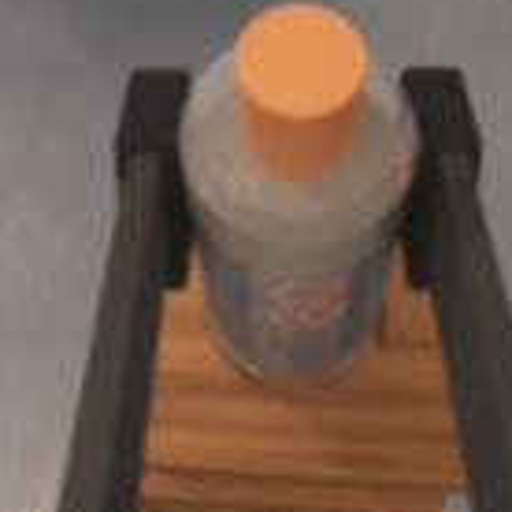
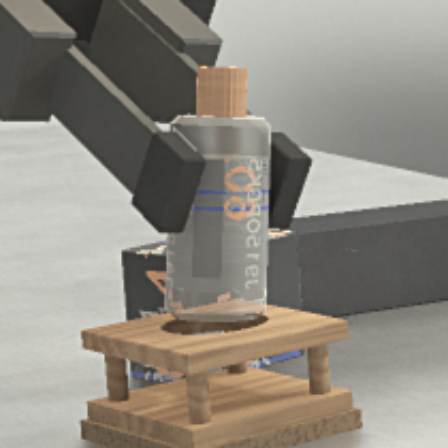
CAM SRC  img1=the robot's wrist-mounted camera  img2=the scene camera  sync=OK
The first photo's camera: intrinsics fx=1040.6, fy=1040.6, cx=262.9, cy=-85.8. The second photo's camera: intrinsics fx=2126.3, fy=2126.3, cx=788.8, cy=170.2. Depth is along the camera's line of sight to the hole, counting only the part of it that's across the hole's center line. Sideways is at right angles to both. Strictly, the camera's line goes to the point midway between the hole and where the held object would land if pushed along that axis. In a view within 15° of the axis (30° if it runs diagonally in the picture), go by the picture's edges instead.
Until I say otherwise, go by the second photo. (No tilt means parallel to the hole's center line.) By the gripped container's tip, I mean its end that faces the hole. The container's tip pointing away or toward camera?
toward
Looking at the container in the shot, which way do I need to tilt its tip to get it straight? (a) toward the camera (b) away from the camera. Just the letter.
b
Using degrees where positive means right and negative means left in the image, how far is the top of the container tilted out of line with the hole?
5.5°
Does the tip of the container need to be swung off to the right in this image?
Yes.
